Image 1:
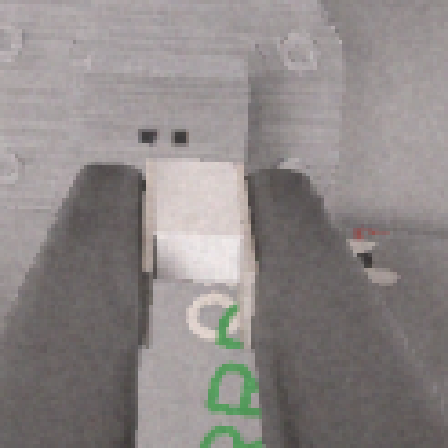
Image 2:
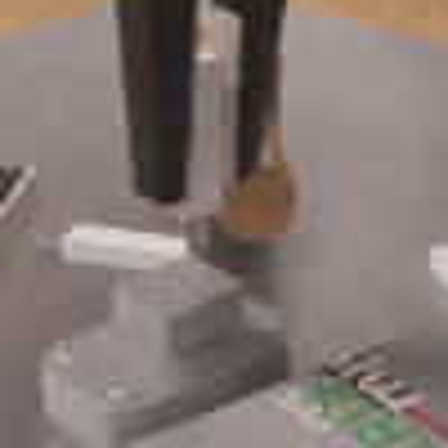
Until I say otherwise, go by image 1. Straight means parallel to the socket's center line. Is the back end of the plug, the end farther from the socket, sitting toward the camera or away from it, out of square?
Toward the camera
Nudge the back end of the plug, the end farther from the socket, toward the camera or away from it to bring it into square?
Away from it
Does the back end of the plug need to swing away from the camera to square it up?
Yes
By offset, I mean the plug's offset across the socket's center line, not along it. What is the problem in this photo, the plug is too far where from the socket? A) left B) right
B
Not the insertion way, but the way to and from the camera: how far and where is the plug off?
1 mm too far from the camera
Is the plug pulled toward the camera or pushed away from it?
pushed
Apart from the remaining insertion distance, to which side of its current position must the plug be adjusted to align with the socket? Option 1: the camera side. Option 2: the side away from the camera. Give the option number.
1
